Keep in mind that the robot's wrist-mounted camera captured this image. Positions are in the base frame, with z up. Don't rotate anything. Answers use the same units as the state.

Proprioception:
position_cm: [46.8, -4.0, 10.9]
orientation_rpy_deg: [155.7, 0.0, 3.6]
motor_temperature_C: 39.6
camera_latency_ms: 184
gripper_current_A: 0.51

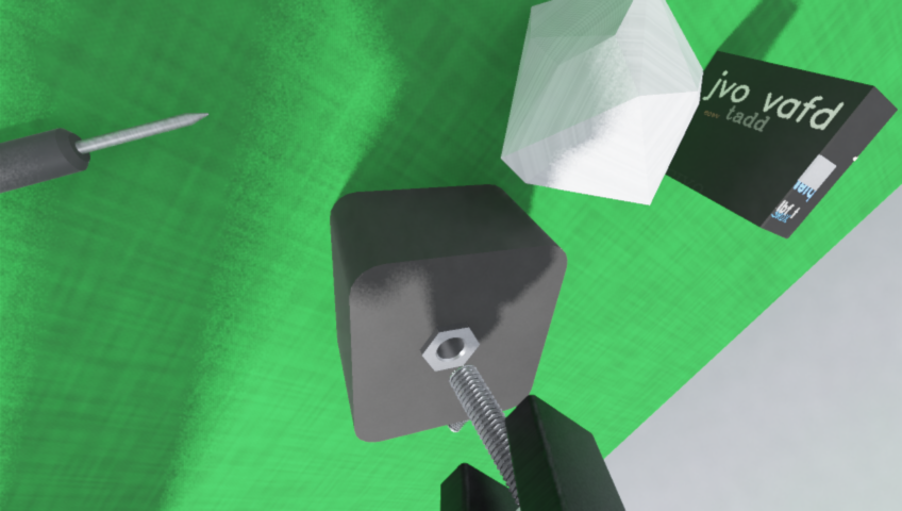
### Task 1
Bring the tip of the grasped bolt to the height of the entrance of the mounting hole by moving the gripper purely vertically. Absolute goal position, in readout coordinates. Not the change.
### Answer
[46.8, -4.0, 9.5]
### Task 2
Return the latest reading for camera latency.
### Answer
184 ms
